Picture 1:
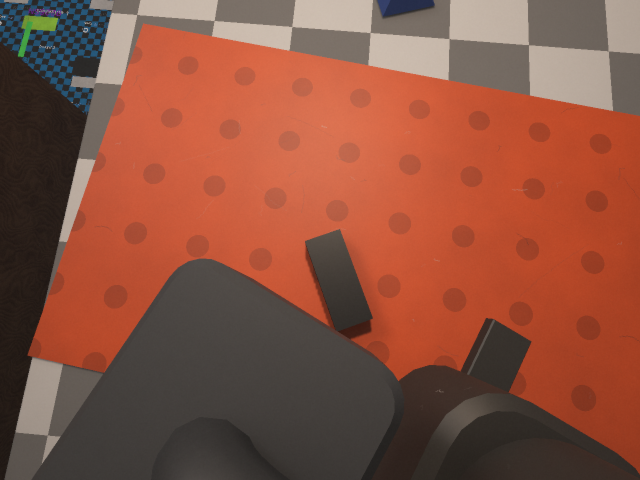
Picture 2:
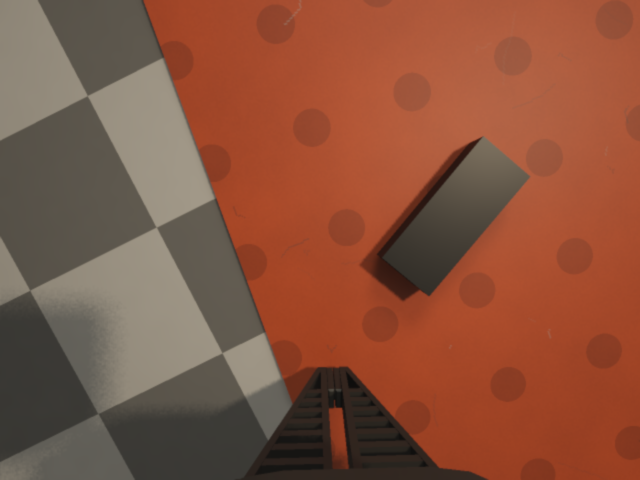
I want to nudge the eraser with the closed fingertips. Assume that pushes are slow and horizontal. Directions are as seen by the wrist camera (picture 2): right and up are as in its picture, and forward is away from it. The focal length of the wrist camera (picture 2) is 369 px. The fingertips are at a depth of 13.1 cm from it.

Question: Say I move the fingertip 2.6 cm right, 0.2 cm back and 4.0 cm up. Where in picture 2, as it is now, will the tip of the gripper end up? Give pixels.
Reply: [407, 261]

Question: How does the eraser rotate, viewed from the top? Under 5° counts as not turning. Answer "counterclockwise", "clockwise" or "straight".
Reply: straight
